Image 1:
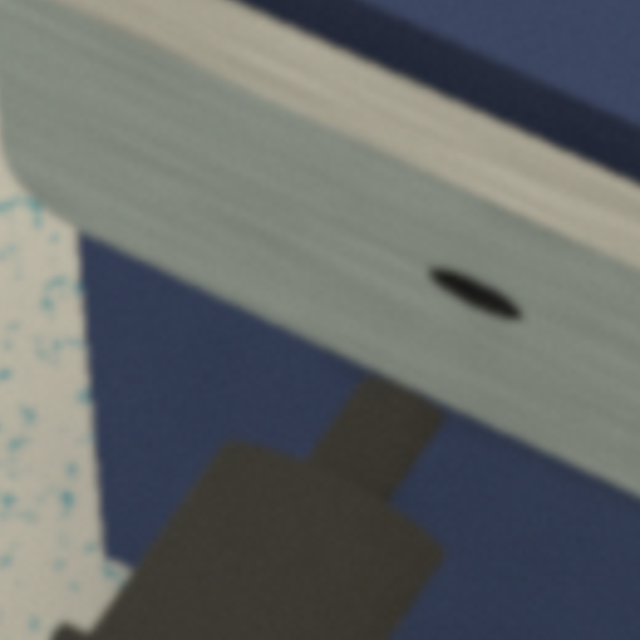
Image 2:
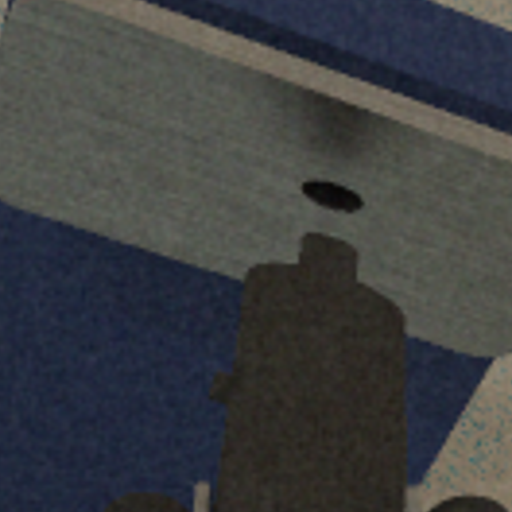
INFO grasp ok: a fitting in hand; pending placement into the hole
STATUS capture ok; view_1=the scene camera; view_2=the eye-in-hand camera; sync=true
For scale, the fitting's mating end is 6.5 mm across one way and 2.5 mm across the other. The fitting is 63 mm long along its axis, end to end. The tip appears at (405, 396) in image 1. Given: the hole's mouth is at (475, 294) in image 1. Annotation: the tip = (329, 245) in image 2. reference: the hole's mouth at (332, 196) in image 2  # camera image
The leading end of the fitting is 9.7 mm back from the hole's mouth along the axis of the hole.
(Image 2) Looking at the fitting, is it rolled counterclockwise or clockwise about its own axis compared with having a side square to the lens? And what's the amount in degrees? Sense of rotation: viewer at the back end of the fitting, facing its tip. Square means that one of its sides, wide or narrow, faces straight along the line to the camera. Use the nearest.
clockwise, 17.6°
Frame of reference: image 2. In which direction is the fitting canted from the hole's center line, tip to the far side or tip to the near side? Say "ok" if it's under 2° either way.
ok
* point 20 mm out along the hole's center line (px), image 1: (328, 506)
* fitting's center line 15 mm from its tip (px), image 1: (292, 558)
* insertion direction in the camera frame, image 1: [0.51, -0.75, 0.42]
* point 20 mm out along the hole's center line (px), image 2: (326, 301)
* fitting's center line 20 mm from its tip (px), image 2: (322, 361)
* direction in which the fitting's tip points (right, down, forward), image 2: [0.04, -0.69, 0.72]
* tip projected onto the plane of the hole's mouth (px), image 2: (332, 196)
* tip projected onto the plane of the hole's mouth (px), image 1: (476, 294)
